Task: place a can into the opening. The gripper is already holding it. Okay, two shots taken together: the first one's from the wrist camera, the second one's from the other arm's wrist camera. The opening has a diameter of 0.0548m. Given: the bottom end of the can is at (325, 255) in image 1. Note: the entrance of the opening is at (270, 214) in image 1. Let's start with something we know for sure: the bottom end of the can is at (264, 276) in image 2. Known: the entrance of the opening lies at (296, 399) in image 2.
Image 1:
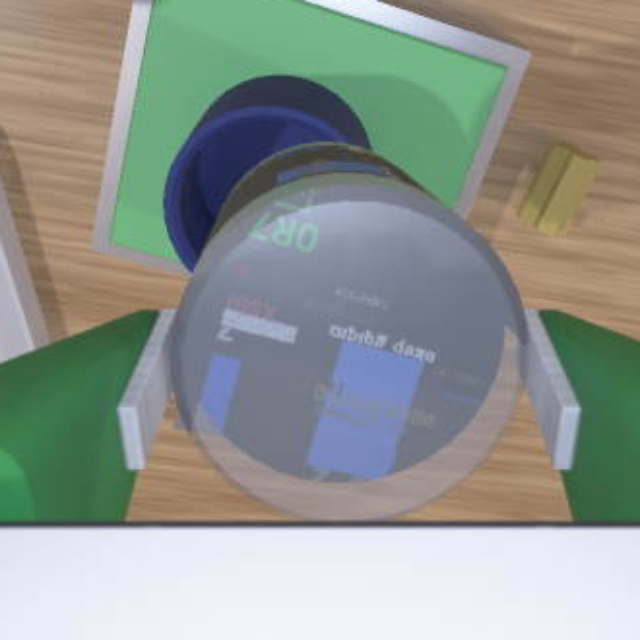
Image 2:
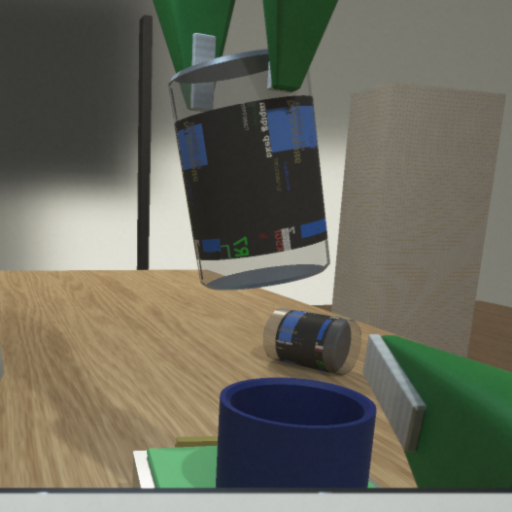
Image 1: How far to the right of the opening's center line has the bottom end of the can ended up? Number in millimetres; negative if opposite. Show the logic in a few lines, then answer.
Leading end at (325, 255), opening at (270, 214)
Gap along the axis ≈ 49.0 mm
Pushed straight in, it lands at (329, 190)
Its miss has a component of 54.5 px right
Scale that way ≈ 3.41 px/mm
Offset = 54.5 / 3.41 = 16.0 mm
So: 16.0

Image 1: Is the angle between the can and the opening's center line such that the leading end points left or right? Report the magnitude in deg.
3° left

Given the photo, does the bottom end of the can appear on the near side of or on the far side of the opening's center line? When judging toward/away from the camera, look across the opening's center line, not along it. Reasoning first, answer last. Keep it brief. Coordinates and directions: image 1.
Image 1: leading end at (325, 255), opening at (270, 214)
Image 2: leading end at (264, 276), opening at (296, 399)
Let g be the gap along the axis, d the offset away from image 1's camera, and s the offset to the right in image 1
s ≈ 16.0 mm
In image 1 it looks 6.0 mm out along the axis: 0.35 g + 0.93 d - 0.09 s = 6.0
In image 2 it looks 49.4 mm out along the axis: 0.95 g + 0.15 d + 0.27 s = 49.4
Solving: g = 49.1 mm, d = -10.5 mm
So: Near side

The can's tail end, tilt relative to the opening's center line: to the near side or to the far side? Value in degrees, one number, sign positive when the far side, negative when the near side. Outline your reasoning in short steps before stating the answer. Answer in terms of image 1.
Leading end at (325, 255)
50 mm back along its center line: (339, 312)
If it were straight, that would be at (318, 358)
The difference has a component of 46.3 px to the near side
At about 4.81 px/mm, that's 46.3 / 4.81 = 9.6 mm
Its tail end leans asin(9.6 / 50) = 11° that way, so its leading end points to the far side
So: -11
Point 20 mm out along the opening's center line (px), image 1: (264, 239)
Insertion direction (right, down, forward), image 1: [0.00, -0.46, 0.89]
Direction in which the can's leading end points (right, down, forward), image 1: [-0.08, -0.29, 0.95]
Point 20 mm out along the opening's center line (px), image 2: (300, 352)
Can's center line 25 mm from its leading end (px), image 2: (256, 215)
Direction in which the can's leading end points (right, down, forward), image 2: [0.17, 0.95, 0.25]
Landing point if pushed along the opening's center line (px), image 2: (257, 389)
